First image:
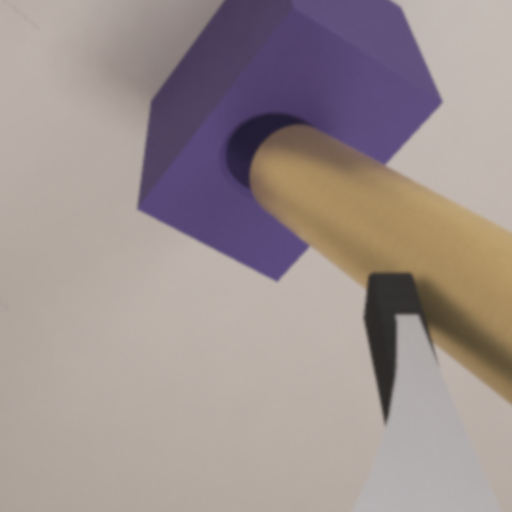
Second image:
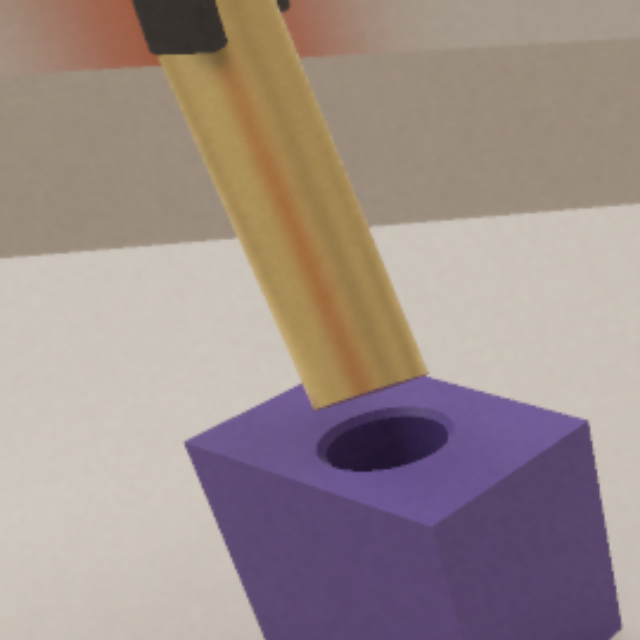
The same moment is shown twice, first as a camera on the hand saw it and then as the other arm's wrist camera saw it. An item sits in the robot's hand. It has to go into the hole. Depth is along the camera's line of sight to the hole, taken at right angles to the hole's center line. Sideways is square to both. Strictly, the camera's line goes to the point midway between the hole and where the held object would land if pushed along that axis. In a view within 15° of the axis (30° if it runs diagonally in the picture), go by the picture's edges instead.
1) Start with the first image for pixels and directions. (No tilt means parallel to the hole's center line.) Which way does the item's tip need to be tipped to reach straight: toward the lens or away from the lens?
Toward the lens, by 13°.
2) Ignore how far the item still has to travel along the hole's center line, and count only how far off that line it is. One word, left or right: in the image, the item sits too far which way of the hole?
right
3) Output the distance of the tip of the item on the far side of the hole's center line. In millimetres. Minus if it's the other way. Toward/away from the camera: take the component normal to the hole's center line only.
-0.9
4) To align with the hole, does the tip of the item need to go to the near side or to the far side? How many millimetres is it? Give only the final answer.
Far side, 0.9 mm
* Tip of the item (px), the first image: (293, 171)
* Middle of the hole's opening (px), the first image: (273, 158)
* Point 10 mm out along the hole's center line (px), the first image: (276, 187)
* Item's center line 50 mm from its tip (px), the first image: (447, 271)
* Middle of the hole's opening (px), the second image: (386, 437)
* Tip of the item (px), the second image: (372, 391)
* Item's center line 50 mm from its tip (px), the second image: (241, 84)
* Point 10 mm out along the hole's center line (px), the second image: (370, 383)
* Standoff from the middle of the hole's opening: 6.7 mm
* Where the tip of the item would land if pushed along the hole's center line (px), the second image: (382, 427)
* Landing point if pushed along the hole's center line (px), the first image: (291, 152)
